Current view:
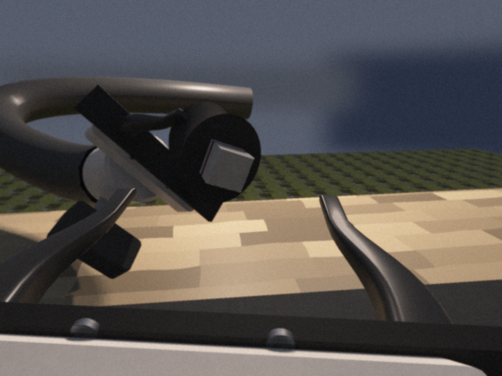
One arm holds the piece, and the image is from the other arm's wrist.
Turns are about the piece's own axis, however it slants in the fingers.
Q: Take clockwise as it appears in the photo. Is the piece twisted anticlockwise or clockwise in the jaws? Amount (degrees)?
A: anticlockwise, 27°
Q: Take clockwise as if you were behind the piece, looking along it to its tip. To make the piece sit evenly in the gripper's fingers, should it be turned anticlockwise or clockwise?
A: anticlockwise
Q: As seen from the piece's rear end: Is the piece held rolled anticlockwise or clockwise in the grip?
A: clockwise
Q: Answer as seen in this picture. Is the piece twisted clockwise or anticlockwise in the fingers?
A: anticlockwise
